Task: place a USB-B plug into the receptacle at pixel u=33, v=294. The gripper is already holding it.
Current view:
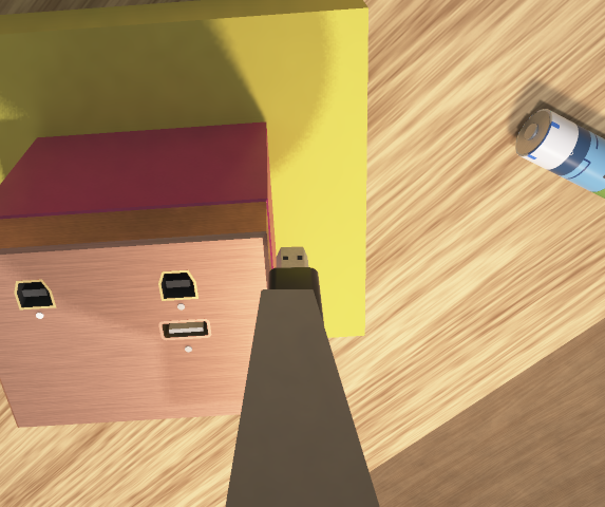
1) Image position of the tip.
[291, 258]
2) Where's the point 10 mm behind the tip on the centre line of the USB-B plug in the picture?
[293, 279]
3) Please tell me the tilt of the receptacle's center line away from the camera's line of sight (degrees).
39
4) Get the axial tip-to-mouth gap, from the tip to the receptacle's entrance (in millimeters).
3.9
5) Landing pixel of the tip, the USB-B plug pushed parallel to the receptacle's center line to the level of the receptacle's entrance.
[291, 250]
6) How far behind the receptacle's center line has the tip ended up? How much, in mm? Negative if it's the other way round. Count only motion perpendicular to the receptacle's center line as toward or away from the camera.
-31.9
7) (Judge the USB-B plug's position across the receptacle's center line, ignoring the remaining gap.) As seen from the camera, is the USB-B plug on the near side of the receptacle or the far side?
near
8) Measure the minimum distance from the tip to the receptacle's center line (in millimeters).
70.2
